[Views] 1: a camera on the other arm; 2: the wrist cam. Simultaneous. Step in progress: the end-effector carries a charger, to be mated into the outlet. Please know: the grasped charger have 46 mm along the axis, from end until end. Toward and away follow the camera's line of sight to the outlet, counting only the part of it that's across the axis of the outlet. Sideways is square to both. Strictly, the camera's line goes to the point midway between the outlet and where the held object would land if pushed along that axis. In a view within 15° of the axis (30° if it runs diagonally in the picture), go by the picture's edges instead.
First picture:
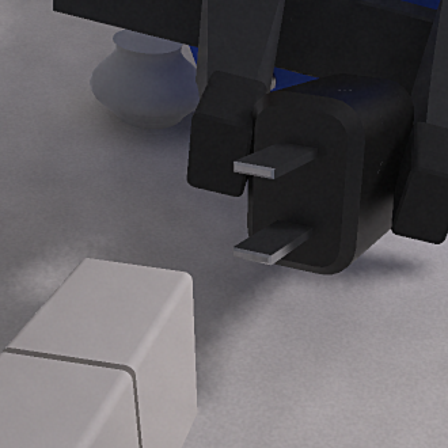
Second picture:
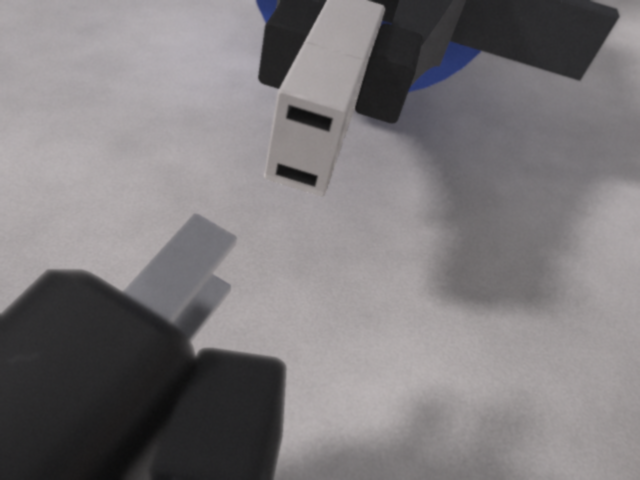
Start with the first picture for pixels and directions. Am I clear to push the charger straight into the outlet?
Not yet. Swing the charger's tail end 16 degrees left, pivoting on its leading end. Turn it 2 degrees counterclockwise, as seen from its tail end. Shift the charger 3.6 mm left and 4.1 mm away from the camera. Then push it straight in.

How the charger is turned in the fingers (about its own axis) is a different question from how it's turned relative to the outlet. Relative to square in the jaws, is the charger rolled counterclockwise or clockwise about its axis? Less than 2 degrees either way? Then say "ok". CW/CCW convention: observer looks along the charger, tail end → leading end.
clockwise
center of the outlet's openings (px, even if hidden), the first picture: (143, 340)
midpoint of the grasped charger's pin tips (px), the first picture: (251, 214)
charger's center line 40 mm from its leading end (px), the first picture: (352, 159)
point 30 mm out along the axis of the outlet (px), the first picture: (217, 222)
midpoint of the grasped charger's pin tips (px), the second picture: (215, 253)
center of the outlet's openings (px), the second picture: (302, 148)
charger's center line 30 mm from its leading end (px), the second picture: (51, 450)
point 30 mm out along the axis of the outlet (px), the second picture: (248, 275)
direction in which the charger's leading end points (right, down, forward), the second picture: [0.48, -0.68, 0.56]
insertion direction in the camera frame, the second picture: [0.23, -0.69, 0.68]
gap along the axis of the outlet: 29.7 mm
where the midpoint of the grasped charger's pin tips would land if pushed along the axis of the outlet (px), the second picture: (276, 130)
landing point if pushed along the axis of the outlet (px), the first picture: (187, 331)
